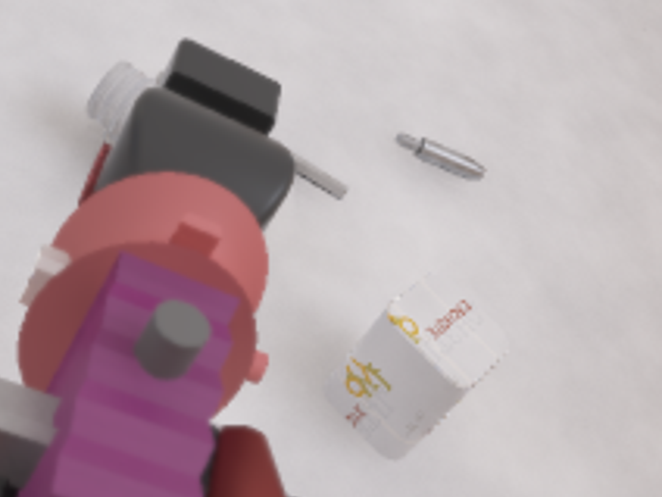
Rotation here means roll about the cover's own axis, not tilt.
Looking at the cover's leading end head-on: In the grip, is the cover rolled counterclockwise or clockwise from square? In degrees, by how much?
counterclockwise, 31 deg
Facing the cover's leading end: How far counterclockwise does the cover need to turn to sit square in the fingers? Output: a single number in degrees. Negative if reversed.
-31
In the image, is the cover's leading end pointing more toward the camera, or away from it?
away
